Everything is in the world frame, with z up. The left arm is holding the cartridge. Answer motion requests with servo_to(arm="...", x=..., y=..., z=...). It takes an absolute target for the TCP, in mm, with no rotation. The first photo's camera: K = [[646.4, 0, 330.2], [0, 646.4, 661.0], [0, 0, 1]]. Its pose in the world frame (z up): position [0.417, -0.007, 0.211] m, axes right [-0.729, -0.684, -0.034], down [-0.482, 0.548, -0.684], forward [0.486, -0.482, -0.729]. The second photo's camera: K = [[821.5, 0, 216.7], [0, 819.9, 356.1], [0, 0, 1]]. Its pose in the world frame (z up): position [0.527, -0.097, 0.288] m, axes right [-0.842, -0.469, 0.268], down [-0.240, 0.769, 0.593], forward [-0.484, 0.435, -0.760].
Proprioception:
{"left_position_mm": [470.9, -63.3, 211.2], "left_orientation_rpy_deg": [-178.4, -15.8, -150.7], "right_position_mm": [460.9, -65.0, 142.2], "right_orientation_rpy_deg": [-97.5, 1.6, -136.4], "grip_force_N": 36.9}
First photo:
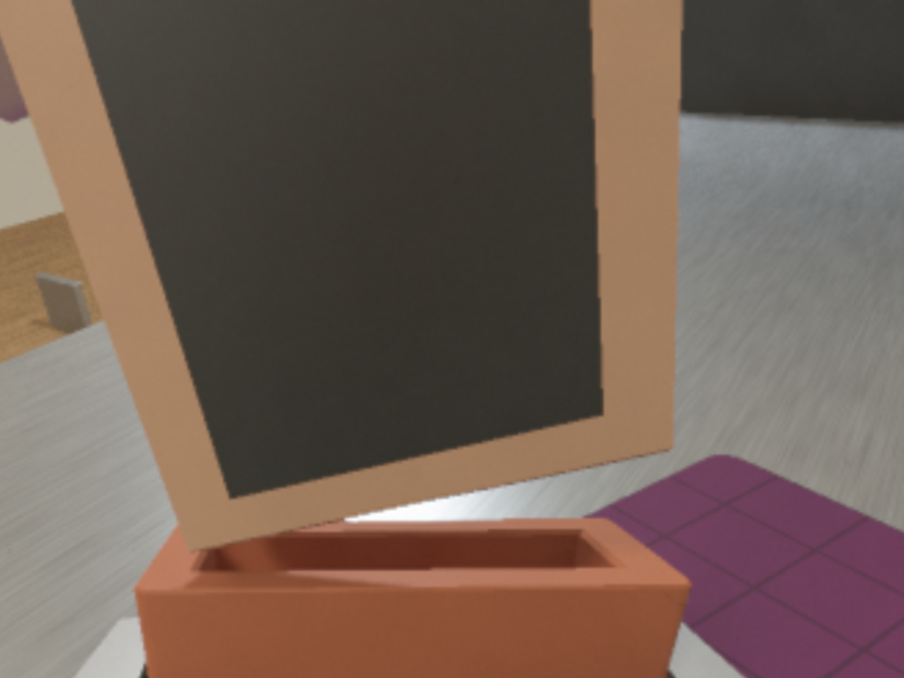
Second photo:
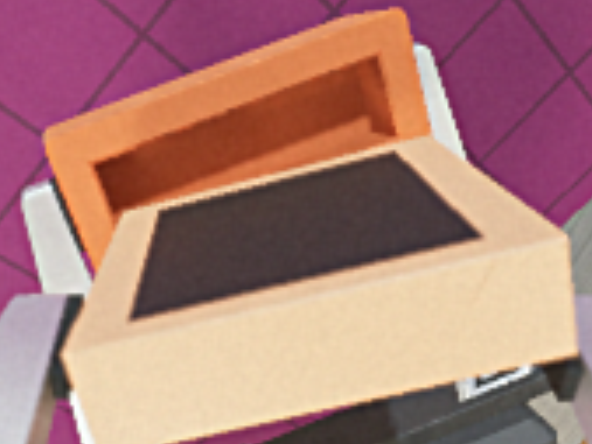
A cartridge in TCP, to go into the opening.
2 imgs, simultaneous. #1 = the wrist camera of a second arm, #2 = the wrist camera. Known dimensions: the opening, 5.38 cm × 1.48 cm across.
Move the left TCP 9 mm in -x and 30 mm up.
servo_to(arm="left", x=461.9, y=-63.3, z=241.2)
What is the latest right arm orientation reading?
[-97.5, 1.6, -136.4]
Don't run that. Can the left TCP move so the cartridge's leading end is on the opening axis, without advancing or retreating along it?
servo_to(arm="left", x=477.0, y=-69.9, z=208.3)
